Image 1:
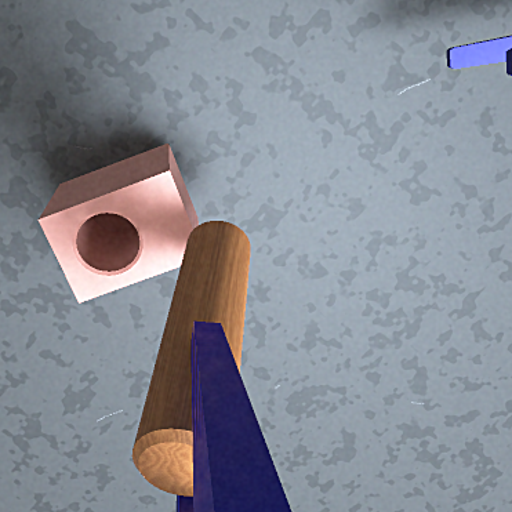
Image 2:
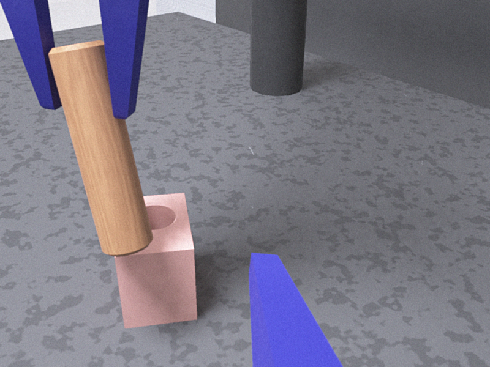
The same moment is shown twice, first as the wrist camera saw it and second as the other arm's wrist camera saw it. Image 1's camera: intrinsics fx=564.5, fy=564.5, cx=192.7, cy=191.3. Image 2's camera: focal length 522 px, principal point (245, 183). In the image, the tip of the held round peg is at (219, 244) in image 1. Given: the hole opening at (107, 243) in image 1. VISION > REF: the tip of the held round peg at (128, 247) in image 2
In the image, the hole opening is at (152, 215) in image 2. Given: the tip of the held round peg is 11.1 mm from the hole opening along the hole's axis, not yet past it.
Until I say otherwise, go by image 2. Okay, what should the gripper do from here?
Tilt the held round peg's rear end 7 degrees right and 15 degrees to the near side, pivoting on its tip. Shift the held round peg 13 mm right and 41 mm to the far side. Then guide it straight in.
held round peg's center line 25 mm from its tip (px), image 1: (211, 286)
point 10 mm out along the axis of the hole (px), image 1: (105, 254)
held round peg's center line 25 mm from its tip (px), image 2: (116, 196)
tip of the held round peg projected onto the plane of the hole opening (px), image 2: (131, 265)
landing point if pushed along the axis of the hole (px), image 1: (216, 233)
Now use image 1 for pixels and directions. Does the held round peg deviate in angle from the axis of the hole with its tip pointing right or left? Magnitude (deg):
11 degrees right
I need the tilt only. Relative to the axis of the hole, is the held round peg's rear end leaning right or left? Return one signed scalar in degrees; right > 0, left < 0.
-11
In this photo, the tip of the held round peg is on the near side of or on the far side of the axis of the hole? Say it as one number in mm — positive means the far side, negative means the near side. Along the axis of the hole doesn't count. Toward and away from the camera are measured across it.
-4
